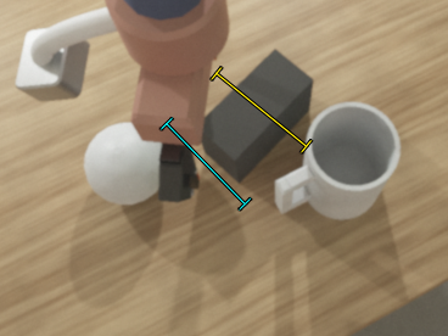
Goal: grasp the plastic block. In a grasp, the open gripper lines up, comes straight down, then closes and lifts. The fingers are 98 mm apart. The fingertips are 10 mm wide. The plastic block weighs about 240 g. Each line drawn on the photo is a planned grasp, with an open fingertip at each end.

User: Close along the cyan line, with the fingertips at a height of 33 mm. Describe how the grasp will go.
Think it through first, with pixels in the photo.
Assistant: Open fingertips: [166, 123] and [245, 204]
Way in: clear.
Between the pads: nothing. They close 6 mm to the side of it.
Answer: The fingers miss it, and close on air.
